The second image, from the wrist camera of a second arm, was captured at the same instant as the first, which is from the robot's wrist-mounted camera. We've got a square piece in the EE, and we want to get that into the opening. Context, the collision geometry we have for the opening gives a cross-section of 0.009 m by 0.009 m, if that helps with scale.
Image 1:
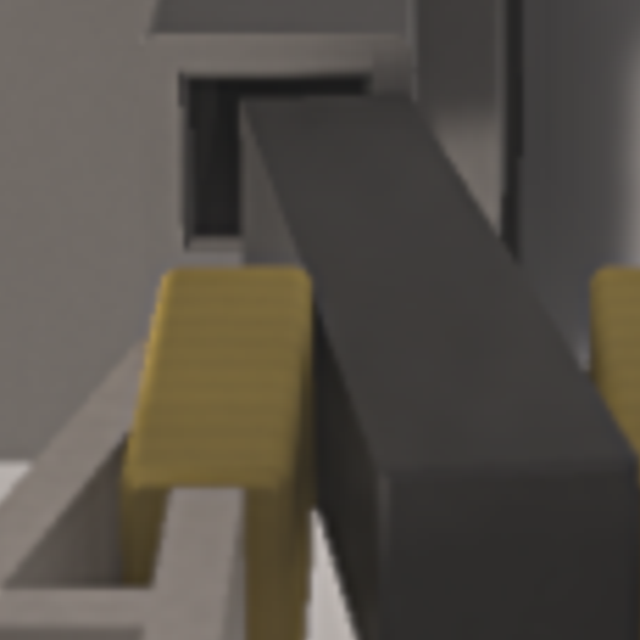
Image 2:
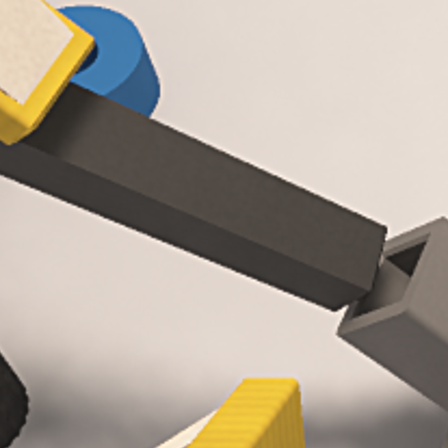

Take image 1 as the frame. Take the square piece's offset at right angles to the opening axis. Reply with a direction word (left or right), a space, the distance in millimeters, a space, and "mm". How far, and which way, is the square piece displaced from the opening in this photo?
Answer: right 2.6 mm
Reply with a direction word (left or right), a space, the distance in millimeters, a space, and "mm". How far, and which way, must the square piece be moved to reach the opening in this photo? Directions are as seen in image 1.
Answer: left 2.6 mm
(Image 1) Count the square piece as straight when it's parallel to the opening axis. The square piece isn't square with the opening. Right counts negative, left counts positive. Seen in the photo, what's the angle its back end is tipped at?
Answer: -6°
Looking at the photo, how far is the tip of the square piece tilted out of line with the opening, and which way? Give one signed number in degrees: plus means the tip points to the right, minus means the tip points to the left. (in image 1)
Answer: -6°
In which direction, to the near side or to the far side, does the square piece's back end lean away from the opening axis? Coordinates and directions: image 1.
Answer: near side
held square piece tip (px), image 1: (325, 178)
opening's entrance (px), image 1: (277, 162)
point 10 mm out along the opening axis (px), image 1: (266, 237)
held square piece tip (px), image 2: (363, 270)
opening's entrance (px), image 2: (390, 276)
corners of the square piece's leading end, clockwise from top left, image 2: (354, 250), (389, 227), (372, 292), (337, 313)
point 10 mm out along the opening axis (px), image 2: (324, 227)
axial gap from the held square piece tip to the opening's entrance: 2.2 mm
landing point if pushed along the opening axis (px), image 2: (377, 281)
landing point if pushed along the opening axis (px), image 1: (326, 162)
